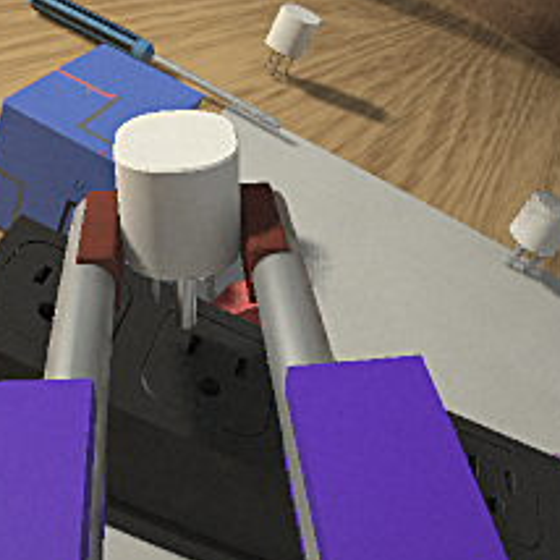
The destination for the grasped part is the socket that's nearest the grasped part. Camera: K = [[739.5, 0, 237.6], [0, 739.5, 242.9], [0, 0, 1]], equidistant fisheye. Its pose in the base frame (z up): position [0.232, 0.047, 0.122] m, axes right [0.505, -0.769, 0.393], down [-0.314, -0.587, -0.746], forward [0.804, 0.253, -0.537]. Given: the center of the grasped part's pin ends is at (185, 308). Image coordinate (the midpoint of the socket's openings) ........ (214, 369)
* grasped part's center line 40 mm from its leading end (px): (176, 149)
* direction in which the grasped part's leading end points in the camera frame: [0.01, 0.85, 0.53]
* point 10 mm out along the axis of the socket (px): (230, 341)
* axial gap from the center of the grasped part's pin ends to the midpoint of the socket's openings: 11.1 mm
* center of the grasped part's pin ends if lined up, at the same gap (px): (232, 338)
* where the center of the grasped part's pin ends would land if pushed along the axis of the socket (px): (169, 340)
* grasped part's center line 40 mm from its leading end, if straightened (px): (255, 169)
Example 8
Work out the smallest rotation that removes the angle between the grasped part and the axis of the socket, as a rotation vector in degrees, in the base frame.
[22, 10, 0]
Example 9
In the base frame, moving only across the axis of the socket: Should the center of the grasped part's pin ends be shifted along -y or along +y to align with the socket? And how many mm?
-y, 12.7 mm
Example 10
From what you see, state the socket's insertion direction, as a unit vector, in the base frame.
[0.00, 0.00, -1.00]
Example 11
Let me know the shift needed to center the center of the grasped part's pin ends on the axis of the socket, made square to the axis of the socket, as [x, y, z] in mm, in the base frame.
[2.1, -12.7, 0.0]
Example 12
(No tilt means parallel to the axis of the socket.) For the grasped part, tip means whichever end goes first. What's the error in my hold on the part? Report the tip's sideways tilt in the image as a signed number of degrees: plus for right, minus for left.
24°
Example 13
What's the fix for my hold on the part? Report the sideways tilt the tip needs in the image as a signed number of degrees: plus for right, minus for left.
-24°
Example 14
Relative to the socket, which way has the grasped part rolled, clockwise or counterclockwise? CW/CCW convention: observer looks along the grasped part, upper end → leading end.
counterclockwise
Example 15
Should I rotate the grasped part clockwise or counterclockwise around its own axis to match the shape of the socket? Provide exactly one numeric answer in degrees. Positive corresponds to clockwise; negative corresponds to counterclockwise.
+16
